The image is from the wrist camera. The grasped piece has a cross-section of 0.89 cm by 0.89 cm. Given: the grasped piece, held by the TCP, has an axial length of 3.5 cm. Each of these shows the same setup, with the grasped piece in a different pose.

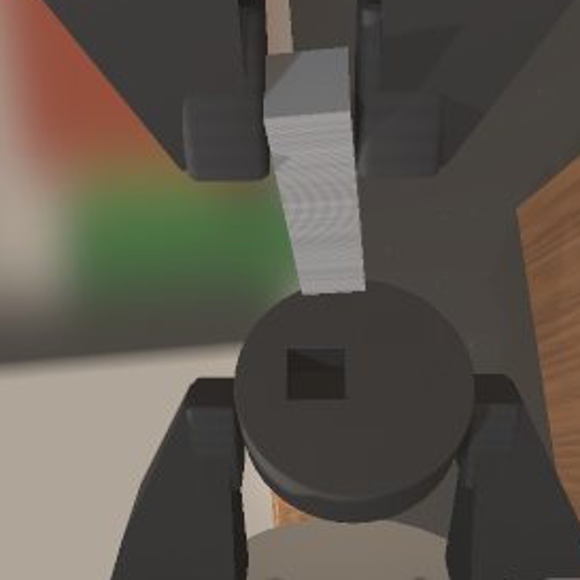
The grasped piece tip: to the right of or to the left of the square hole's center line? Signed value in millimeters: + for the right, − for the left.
2.5
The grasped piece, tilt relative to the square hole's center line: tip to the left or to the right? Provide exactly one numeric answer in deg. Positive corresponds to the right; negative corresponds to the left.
5
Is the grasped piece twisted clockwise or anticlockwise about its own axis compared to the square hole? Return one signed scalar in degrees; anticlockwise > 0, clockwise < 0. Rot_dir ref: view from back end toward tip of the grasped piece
0
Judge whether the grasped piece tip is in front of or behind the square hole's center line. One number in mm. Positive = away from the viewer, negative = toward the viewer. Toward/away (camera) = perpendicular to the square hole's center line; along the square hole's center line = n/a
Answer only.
2.2
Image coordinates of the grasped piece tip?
x=333, y=266
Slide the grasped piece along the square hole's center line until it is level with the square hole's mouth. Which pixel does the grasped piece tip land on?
x=330, y=361

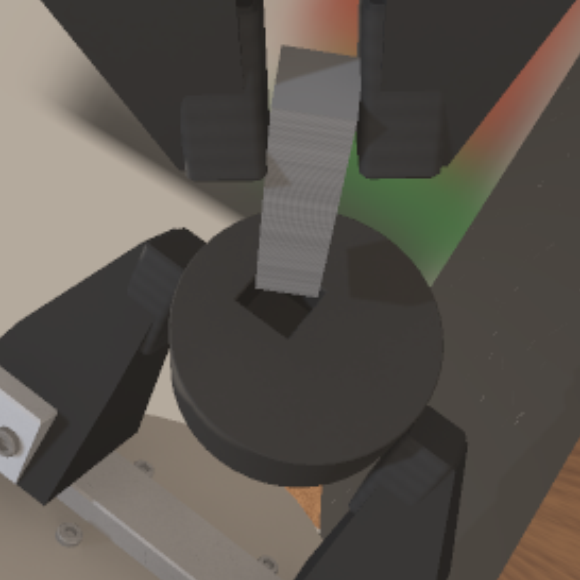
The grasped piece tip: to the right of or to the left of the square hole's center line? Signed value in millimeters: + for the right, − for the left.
0.1
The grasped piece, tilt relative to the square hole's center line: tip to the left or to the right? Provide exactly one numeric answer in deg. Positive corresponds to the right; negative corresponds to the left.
4
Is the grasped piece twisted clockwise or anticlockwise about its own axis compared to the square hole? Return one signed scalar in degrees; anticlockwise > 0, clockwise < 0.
29
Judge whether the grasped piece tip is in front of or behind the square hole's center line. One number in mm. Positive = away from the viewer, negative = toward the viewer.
0.3
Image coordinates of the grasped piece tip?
x=290, y=266
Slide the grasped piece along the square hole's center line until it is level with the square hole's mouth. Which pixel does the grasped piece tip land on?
x=282, y=293

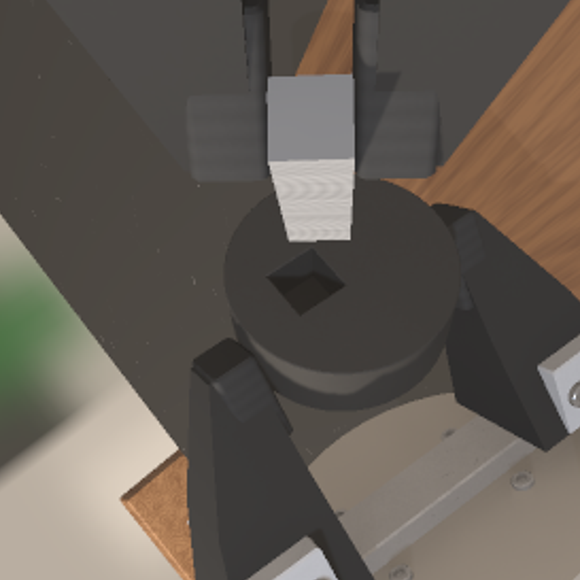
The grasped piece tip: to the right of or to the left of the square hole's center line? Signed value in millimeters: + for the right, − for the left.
2.4
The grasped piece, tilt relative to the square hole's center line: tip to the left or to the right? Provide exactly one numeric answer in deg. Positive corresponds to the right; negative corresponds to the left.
1
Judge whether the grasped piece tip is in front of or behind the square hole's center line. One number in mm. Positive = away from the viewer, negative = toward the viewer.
-4.0
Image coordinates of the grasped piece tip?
x=318, y=210
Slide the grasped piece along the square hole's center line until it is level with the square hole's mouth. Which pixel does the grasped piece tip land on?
x=320, y=298

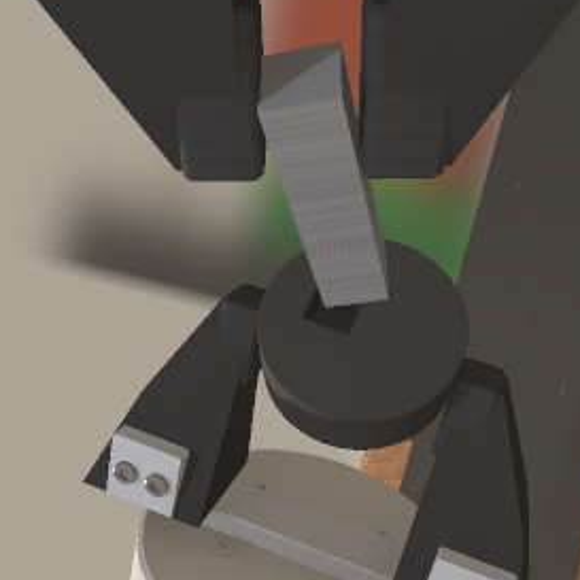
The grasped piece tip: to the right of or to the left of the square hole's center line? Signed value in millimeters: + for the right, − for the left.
3.3
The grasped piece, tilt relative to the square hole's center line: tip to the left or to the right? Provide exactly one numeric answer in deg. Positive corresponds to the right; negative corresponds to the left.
12
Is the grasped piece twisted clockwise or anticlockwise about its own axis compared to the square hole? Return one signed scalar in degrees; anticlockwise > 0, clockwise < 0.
22
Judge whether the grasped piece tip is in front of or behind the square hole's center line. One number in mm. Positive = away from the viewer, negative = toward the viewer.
-21.3
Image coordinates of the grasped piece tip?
x=355, y=278
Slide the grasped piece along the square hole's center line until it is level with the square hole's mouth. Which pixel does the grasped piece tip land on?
x=346, y=402

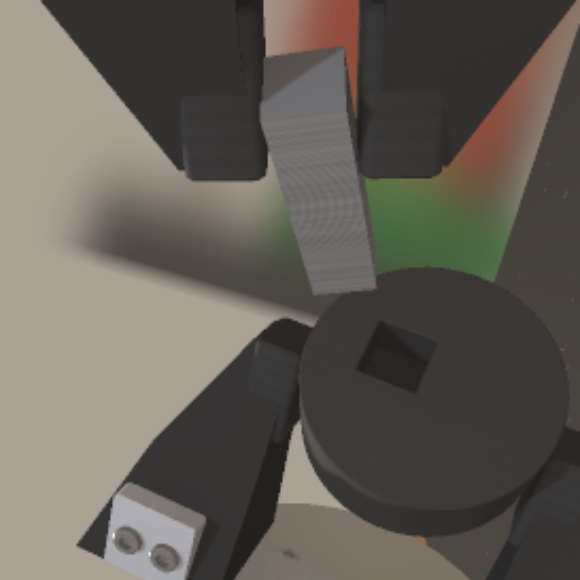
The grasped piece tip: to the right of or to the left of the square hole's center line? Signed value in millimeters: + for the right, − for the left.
-9.5
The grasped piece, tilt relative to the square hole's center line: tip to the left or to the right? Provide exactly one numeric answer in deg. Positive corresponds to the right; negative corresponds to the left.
9
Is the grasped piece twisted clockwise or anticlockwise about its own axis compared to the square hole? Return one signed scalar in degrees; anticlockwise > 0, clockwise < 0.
25
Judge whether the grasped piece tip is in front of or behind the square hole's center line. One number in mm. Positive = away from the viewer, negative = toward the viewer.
3.9
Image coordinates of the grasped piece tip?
x=344, y=265
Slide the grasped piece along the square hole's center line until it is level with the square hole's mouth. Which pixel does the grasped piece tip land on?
x=341, y=326

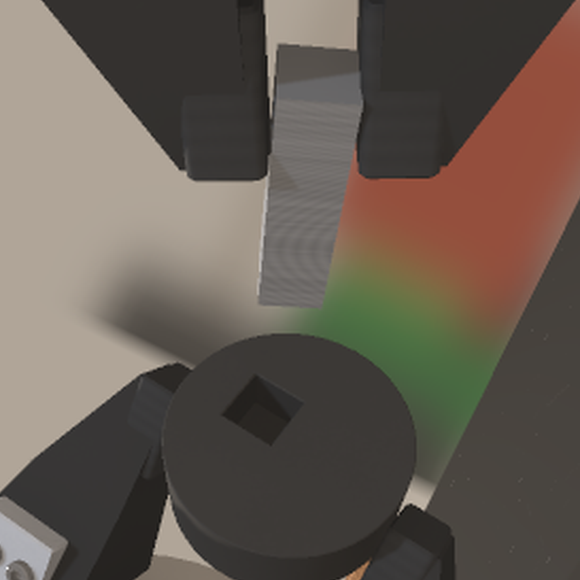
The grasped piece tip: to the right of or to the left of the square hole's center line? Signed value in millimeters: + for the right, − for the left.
2.8
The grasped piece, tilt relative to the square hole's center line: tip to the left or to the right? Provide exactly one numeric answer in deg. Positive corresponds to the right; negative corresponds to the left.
-2
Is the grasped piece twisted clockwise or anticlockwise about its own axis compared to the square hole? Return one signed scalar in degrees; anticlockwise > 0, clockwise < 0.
33
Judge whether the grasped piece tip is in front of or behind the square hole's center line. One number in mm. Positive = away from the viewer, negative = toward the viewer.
3.8
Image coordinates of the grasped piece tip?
x=289, y=281
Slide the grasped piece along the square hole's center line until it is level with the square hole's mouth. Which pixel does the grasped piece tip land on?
x=281, y=390

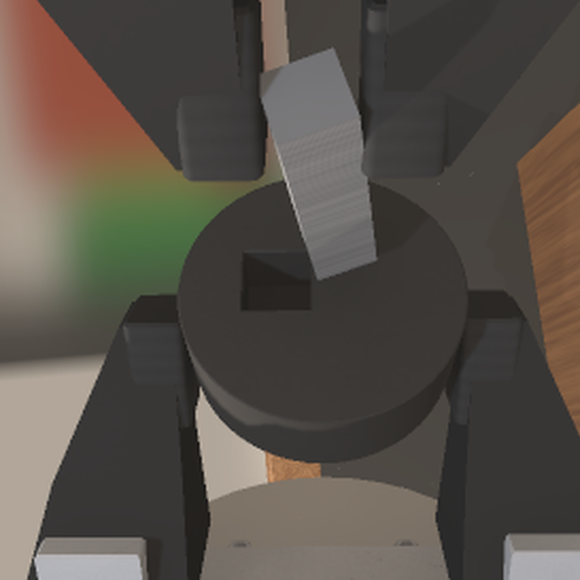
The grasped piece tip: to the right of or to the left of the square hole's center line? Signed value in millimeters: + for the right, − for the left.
9.0
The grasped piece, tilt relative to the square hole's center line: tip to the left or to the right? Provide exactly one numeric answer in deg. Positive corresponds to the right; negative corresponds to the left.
7
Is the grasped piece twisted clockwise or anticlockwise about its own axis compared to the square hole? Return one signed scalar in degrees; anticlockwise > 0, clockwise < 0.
16
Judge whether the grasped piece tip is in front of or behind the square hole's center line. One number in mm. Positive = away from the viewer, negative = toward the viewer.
3.6
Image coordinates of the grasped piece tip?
x=338, y=244
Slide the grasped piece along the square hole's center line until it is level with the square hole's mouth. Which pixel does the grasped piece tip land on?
x=337, y=257

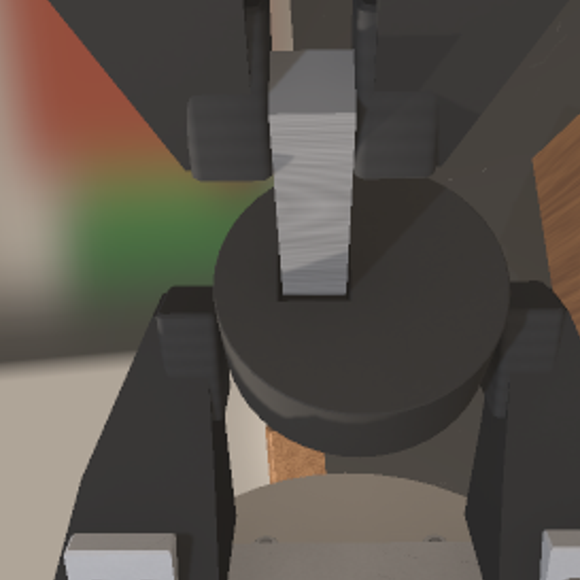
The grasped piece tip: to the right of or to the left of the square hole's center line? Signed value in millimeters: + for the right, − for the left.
0.0
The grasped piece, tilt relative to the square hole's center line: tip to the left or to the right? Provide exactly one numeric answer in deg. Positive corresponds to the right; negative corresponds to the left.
0
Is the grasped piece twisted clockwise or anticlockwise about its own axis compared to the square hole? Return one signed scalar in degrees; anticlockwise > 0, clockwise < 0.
0
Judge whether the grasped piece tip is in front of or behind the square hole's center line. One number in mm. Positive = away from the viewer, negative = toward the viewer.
0.0
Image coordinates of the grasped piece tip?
x=314, y=267
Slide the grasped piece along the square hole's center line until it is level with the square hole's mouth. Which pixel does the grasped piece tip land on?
x=314, y=269
